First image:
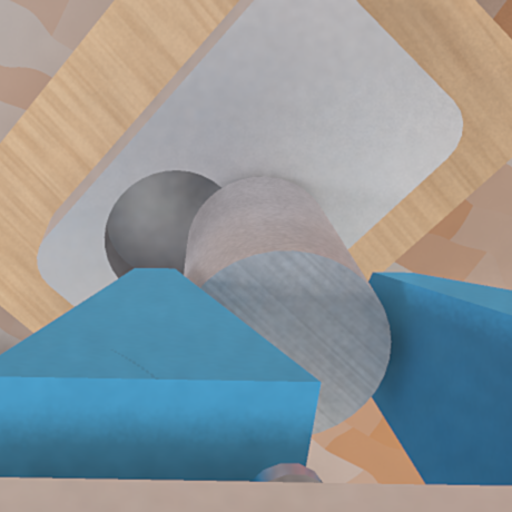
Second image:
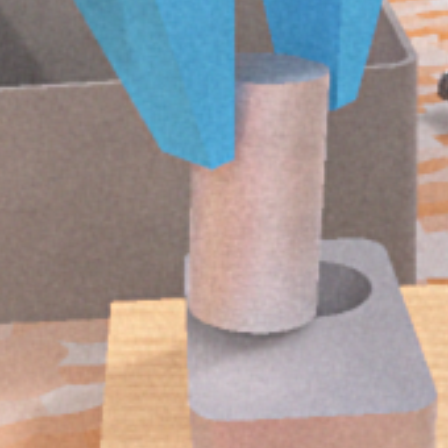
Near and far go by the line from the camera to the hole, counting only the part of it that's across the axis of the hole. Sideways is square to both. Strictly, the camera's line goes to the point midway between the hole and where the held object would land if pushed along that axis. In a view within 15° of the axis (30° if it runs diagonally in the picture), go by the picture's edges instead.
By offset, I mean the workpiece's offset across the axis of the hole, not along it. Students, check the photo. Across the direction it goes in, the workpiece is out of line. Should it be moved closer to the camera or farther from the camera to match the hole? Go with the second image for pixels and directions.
Farther
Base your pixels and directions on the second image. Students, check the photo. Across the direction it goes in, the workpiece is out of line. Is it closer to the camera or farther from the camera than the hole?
Closer
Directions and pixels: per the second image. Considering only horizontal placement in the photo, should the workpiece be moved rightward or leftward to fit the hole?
It should be moved rightward.
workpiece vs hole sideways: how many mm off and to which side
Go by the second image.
12.0 mm, left
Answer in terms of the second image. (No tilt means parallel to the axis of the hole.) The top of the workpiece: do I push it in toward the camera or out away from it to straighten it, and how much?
In toward the camera, 4 degrees
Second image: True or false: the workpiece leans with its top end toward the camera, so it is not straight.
False
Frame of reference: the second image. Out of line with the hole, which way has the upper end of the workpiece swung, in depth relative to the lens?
Away from the lens
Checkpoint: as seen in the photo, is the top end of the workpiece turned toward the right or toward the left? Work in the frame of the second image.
right
